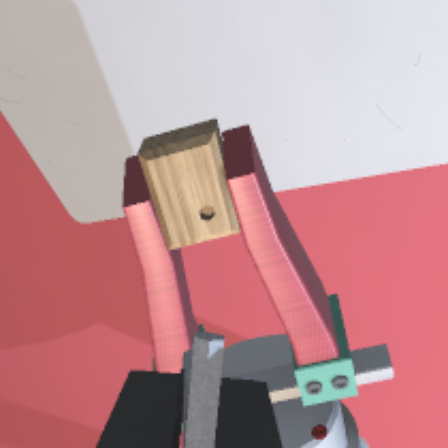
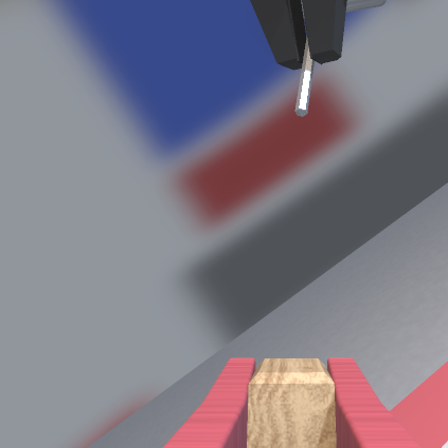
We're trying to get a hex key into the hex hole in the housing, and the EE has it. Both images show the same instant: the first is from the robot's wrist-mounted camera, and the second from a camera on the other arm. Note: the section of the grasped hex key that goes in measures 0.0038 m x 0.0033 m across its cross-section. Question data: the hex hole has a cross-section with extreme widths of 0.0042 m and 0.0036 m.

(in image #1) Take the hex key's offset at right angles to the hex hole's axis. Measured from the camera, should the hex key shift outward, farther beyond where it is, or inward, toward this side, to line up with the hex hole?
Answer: Inward
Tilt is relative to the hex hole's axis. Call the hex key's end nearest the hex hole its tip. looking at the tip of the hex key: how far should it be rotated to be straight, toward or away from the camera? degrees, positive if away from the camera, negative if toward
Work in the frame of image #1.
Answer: -13°
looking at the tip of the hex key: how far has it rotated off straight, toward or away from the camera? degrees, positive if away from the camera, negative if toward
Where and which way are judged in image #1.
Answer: +13°
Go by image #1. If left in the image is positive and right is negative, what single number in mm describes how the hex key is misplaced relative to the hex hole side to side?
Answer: -0.7 mm
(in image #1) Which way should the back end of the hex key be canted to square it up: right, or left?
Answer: It should be canted left.
